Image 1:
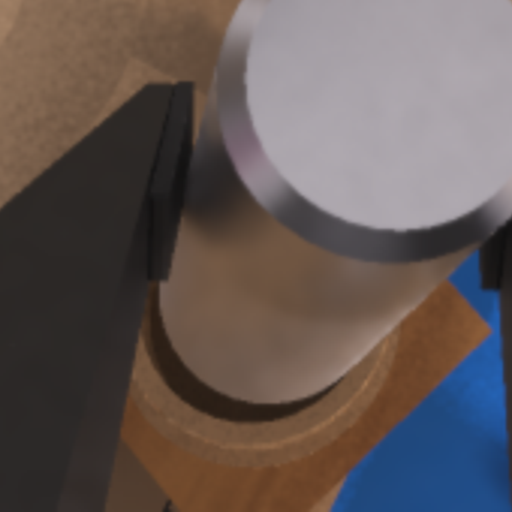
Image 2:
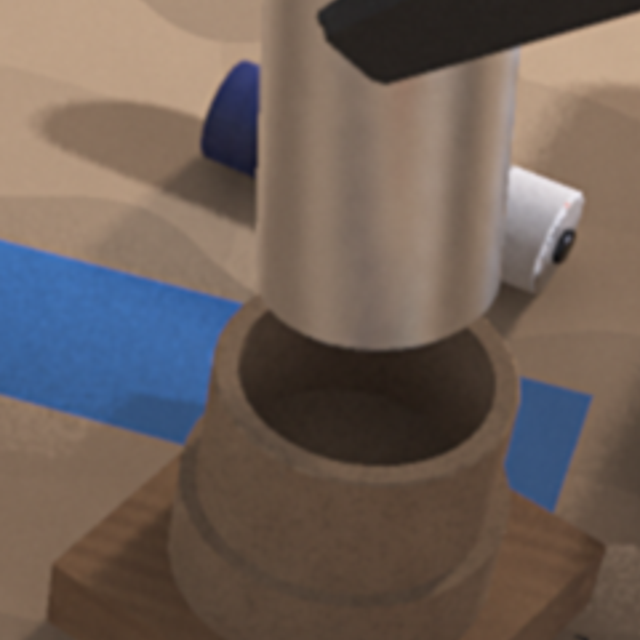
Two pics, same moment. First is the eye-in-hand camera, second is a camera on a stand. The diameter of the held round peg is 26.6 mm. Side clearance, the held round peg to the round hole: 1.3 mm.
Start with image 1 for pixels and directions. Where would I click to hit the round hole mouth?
[257, 299]
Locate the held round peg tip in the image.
[272, 288]
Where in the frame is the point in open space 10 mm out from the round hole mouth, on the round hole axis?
[256, 291]
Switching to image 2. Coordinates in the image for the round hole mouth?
[366, 373]
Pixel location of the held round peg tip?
[376, 287]
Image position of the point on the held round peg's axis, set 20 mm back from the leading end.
[384, 139]
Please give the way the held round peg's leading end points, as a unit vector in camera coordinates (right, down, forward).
[0.11, 0.70, 0.70]
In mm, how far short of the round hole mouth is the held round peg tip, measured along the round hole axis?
11.6 mm
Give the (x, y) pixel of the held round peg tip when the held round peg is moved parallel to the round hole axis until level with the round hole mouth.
[361, 362]
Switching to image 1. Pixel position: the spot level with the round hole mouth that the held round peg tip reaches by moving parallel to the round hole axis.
[273, 298]
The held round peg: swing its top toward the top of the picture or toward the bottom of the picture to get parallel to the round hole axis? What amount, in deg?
down, 5 degrees
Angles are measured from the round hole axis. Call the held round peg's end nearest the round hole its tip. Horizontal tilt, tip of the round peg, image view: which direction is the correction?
Right
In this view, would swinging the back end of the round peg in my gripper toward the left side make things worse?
No
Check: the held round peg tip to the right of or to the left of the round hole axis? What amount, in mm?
right, 1.9 mm
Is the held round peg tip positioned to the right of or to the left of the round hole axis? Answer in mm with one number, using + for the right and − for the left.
1.9
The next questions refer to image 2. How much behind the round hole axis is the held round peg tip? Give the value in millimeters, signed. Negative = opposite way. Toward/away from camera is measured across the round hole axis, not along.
1.7
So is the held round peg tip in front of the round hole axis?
no
